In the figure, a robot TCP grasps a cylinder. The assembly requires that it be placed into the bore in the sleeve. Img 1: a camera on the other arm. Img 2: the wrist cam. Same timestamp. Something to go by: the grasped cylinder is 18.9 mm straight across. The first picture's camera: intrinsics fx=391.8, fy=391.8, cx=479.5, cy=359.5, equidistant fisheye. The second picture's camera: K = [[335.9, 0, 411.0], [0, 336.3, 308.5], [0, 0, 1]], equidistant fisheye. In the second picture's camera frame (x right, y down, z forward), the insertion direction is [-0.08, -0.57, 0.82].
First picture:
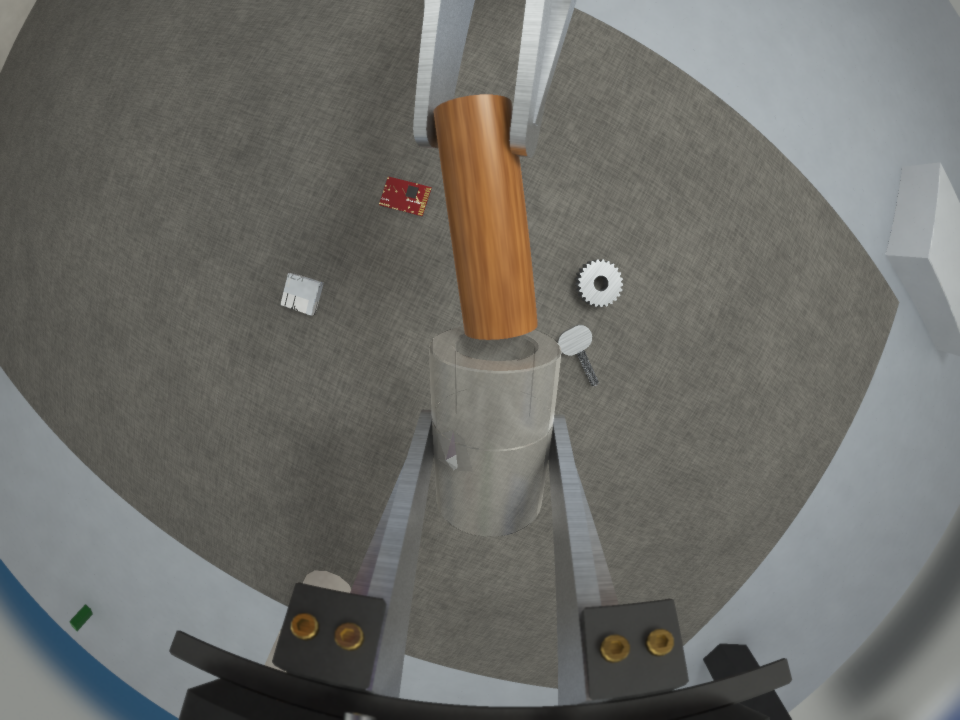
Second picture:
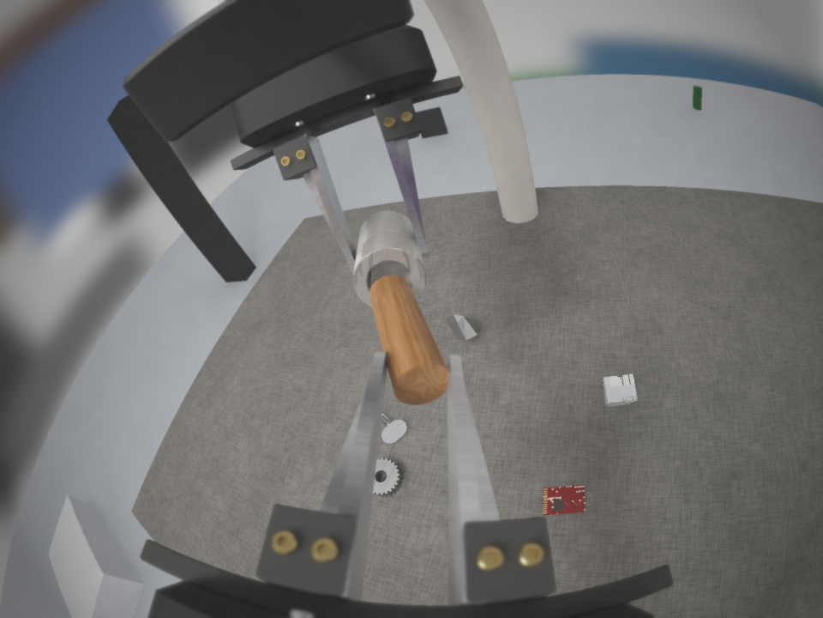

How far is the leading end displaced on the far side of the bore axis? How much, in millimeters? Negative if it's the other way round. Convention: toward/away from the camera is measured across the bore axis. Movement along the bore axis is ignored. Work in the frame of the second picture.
4.6
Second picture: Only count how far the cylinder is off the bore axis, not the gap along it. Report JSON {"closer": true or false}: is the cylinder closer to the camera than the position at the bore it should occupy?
{"closer": false}
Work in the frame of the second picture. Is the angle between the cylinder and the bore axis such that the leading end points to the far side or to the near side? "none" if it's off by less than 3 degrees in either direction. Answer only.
none
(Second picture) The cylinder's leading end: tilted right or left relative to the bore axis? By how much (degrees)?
Left, 9 degrees
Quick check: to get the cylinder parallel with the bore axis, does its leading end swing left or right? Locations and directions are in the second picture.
Right
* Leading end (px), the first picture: (501, 327)
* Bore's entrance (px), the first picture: (495, 343)
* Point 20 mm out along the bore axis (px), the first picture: (497, 263)
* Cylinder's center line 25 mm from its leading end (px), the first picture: (489, 230)
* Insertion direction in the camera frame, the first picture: [-0.02, 0.92, 0.39]
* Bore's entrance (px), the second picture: (389, 281)
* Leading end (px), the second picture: (390, 293)
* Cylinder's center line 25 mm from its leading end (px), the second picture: (402, 326)
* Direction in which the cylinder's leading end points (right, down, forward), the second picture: [-0.23, -0.55, 0.80]
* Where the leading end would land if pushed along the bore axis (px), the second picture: (390, 290)
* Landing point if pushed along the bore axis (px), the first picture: (500, 337)
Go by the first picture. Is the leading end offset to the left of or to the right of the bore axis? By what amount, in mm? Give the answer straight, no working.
Right, 1.3 mm
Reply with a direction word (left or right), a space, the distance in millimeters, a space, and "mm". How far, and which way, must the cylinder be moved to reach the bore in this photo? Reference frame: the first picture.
left 1.3 mm
